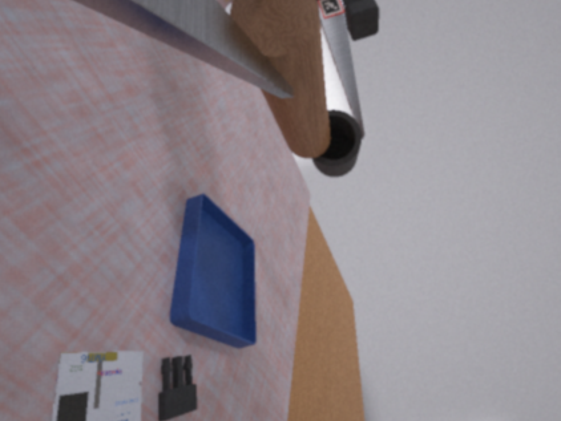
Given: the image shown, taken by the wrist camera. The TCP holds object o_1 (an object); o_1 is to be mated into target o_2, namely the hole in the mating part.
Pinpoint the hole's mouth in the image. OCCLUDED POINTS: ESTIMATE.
(333, 137)
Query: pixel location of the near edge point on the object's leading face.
(312, 158)
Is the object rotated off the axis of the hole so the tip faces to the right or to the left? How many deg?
1° left
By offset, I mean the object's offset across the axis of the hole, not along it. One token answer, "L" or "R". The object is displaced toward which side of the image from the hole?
L
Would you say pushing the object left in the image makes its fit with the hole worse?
Yes
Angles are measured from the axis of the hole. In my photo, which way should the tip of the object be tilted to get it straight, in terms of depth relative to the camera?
Away from the camera
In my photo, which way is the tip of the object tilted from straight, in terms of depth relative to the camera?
Toward the camera
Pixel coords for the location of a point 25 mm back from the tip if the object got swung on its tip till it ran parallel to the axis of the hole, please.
(304, 126)
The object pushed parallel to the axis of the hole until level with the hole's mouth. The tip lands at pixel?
(308, 138)
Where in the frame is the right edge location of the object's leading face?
(329, 132)
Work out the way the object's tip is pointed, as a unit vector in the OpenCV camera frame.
[-0.02, 0.12, 0.99]
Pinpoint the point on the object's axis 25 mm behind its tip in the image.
(304, 123)
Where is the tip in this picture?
(308, 137)
